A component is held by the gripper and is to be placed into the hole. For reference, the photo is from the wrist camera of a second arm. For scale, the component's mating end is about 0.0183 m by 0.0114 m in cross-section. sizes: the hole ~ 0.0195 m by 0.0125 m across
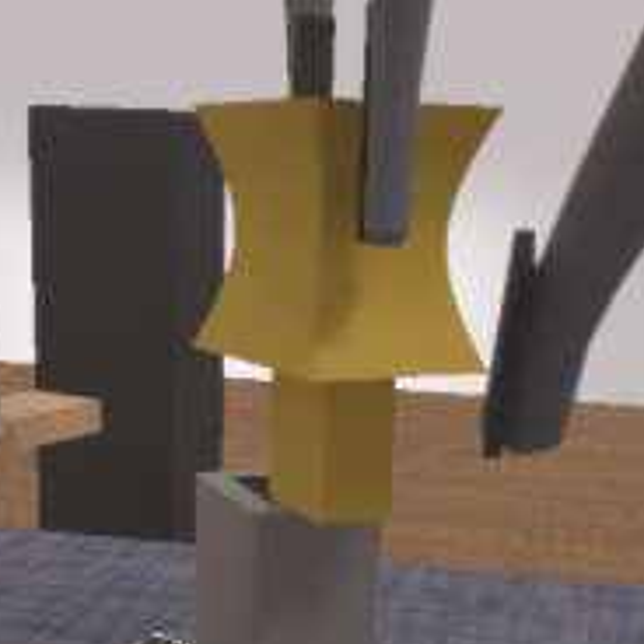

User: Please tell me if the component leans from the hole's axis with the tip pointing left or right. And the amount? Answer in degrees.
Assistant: 0°

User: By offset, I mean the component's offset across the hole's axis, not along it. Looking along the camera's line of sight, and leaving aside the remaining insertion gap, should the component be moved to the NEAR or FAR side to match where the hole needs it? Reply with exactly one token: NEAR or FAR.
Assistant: FAR

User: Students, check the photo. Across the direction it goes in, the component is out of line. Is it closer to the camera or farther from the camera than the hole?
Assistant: Closer

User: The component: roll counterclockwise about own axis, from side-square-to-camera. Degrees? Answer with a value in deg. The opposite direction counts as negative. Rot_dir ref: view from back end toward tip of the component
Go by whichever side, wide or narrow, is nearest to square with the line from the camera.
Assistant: 27

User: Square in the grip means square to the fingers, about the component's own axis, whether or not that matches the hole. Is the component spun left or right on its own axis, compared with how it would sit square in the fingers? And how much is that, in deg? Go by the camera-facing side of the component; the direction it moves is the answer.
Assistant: right, 14°
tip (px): (328, 509)
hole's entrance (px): (286, 488)
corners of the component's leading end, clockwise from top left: (272, 500), (334, 495), (387, 518), (322, 524)
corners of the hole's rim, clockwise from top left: (229, 477), (299, 473), (347, 499), (272, 505)
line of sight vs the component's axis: 77°
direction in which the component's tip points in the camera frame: [-0.03, 0.96, 0.29]
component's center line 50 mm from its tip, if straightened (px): (341, 166)
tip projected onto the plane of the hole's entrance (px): (328, 511)
